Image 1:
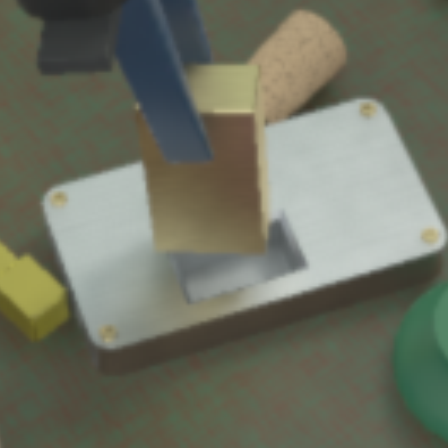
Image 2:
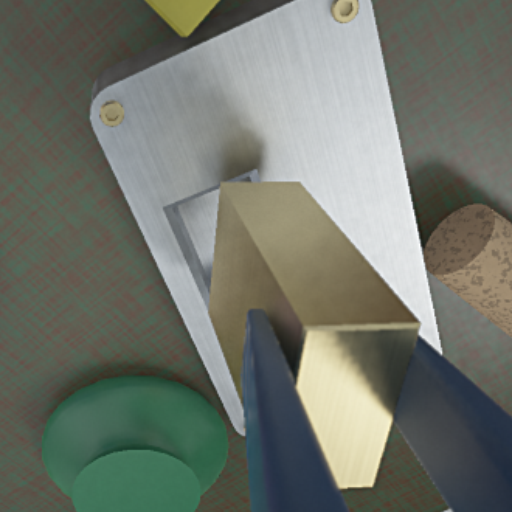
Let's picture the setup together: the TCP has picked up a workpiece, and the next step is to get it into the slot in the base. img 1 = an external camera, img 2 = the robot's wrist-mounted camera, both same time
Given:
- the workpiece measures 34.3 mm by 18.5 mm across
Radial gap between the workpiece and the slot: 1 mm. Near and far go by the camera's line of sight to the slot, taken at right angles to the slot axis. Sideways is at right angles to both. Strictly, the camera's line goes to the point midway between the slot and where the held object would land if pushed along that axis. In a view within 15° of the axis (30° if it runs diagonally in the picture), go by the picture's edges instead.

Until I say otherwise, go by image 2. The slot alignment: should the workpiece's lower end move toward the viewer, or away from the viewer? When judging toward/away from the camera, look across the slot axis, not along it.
Away
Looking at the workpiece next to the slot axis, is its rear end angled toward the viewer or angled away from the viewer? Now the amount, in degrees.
Toward, 1°
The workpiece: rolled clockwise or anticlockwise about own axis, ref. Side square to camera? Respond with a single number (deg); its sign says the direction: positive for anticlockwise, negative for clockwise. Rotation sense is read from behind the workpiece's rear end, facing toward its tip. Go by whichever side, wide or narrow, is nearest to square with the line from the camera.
-32
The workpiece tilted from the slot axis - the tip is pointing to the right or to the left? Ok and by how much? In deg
Left, 5°
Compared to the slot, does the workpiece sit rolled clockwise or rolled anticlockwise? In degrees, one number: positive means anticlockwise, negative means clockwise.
-25
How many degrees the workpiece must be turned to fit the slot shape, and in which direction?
25° counterclockwise
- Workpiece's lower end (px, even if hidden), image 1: (213, 230)
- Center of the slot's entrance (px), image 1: (236, 256)
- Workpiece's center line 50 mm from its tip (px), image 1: (201, 120)
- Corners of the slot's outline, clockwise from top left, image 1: (170, 246), (279, 214), (301, 265), (191, 298)
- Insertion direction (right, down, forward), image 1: [0.03, 0.57, 0.82]
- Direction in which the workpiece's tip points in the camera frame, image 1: [0.07, 0.63, 0.78]
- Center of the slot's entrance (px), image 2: (234, 255)
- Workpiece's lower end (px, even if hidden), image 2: (250, 249)
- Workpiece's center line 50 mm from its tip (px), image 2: (315, 366)
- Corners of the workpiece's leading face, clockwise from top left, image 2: (221, 184), (296, 182), (276, 308), (209, 310)
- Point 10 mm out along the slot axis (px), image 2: (240, 274)
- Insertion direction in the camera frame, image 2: [-0.02, -0.60, 0.80]
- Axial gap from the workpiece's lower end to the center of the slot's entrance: 10.5 mm
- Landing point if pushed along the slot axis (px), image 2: (244, 230)
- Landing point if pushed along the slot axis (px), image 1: (213, 249)
